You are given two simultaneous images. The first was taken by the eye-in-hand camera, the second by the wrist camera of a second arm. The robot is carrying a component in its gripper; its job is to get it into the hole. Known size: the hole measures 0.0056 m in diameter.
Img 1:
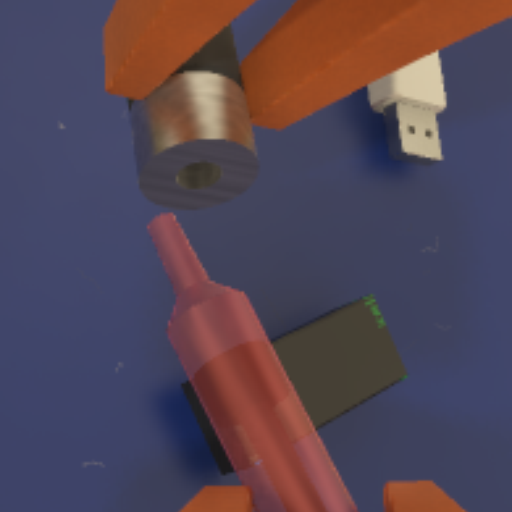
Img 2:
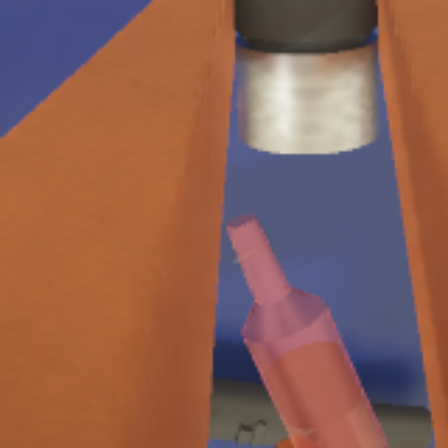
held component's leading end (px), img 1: [160, 221]
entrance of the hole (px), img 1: [199, 175]
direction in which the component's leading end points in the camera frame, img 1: [-0.47, -0.86, 0.19]
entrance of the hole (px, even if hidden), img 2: [309, 132]
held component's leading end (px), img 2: [240, 221]
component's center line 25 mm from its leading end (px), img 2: [327, 414]
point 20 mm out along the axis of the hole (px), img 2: [315, 306]
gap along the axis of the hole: 9 mm
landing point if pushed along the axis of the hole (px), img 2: [236, 139]
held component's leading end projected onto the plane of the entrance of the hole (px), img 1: [150, 156]
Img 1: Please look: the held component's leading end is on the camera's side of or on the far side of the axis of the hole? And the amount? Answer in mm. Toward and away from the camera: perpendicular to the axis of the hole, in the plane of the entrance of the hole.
camera's side, 6 mm
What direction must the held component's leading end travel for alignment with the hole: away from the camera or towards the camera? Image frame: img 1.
away
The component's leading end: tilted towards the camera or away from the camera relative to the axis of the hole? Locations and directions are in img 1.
towards
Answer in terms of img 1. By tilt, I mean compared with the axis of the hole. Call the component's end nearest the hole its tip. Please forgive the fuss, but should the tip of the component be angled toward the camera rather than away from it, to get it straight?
No
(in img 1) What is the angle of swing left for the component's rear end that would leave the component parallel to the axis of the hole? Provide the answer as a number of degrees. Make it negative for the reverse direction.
16
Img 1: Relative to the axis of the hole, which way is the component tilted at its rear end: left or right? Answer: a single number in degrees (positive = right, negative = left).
16
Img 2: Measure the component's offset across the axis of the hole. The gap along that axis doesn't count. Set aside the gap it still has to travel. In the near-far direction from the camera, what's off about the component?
It's too near the camera.
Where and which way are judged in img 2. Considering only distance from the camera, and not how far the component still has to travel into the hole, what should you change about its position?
Move it farther from the camera
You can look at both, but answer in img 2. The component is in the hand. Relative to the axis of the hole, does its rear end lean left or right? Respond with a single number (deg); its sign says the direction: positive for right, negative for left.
19
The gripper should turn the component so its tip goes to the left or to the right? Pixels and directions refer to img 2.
So the tip goes to the right.
